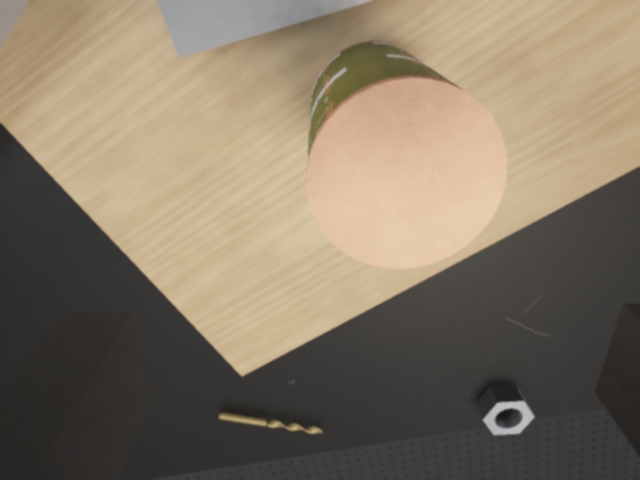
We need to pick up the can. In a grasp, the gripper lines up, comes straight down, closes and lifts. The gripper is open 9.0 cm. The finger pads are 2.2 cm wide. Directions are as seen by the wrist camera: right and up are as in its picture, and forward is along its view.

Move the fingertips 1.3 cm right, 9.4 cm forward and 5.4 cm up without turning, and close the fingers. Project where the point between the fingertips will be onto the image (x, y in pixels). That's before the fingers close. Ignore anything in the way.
(379, 155)

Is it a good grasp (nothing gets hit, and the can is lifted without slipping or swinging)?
Yes

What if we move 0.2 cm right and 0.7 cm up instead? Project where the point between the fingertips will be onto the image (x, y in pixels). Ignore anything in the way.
(383, 314)
